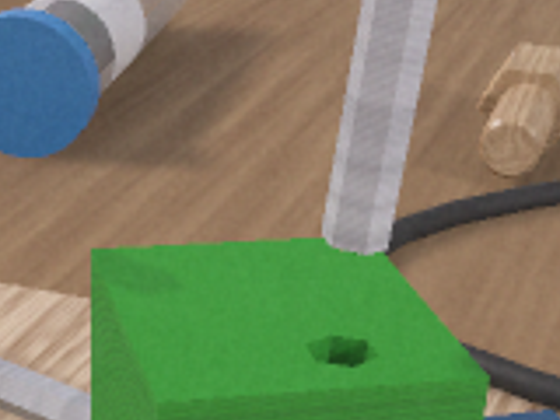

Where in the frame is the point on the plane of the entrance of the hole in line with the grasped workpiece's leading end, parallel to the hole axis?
(345, 354)
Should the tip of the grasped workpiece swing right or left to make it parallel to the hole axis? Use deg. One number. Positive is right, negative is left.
+6
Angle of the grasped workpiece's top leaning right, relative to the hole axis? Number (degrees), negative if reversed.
+6
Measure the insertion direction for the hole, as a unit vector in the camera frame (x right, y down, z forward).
[-0.05, 0.88, 0.46]
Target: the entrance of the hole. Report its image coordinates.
(341, 350)
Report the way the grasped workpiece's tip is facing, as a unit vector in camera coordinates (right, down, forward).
[-0.15, 0.87, 0.46]
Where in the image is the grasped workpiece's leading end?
(354, 242)
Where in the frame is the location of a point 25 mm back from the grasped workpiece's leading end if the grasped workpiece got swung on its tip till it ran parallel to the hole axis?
(371, 22)
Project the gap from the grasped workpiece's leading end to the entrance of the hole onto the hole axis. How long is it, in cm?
1.4 cm
